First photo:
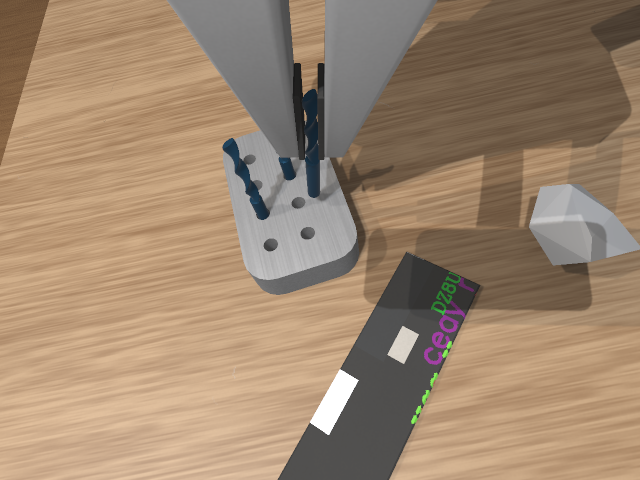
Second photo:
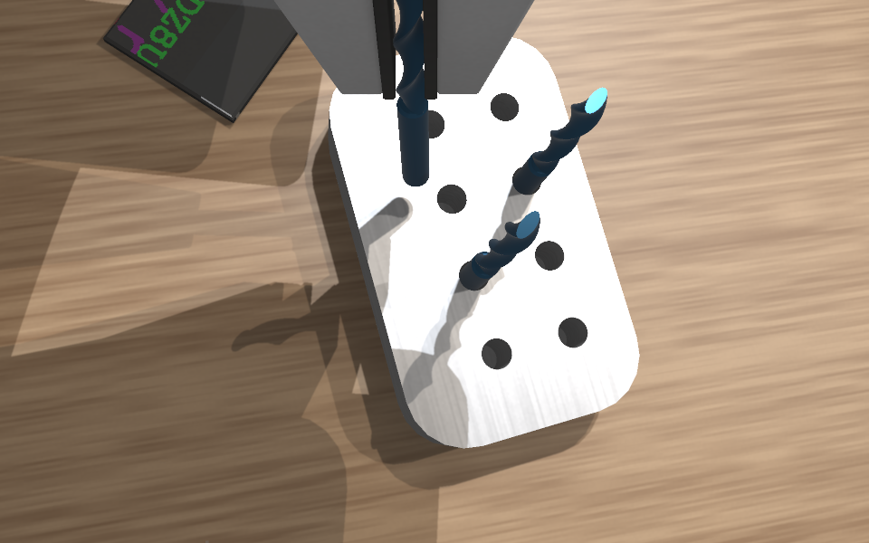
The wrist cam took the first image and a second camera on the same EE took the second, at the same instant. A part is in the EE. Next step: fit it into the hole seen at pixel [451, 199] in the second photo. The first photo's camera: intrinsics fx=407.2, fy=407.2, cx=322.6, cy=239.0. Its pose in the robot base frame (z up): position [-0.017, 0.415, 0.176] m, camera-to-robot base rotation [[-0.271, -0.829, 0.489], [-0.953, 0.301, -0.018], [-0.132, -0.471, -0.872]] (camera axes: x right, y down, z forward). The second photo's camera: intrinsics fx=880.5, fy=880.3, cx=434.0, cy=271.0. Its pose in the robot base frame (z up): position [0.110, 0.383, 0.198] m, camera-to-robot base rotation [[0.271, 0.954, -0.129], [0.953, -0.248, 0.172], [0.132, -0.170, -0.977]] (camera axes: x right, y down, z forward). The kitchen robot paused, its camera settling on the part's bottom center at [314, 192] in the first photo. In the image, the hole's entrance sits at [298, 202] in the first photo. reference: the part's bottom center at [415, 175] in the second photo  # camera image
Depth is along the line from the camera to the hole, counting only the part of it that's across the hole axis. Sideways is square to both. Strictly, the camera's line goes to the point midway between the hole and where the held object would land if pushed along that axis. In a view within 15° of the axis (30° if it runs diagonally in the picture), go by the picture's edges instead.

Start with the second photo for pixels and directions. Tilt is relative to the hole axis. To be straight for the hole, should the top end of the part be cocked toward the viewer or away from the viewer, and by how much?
Toward the viewer, 5°

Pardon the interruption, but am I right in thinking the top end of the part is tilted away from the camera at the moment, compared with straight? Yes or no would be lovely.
Yes

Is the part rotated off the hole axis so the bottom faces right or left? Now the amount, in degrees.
11° right

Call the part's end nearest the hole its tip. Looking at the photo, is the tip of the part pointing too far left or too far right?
It's pointing too far right.
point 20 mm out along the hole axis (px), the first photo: [288, 171]
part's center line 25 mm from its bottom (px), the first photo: [312, 158]
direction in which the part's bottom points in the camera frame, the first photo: [0.00, 0.33, 0.94]
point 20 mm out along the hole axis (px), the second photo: [470, 168]
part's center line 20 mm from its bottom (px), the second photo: [413, 119]
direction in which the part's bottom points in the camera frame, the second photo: [0.00, 0.33, 0.94]
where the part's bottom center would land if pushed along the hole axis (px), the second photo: [410, 188]
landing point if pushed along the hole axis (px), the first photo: [317, 204]
